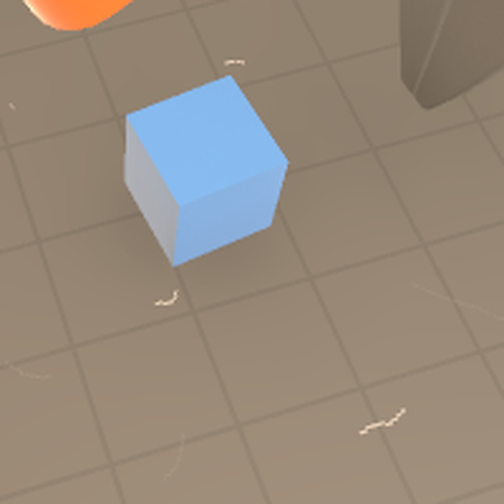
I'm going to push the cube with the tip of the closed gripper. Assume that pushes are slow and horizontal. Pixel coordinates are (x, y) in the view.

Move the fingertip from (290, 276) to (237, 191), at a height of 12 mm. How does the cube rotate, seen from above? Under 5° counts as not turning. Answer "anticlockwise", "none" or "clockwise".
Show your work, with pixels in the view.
In the view, it goes mostly up.
The center of mass is at (201, 173).
The push's line passes right of the center of mass.
Pushing up, right of the center of mass, turns it counterclockwise.
Answer: anticlockwise
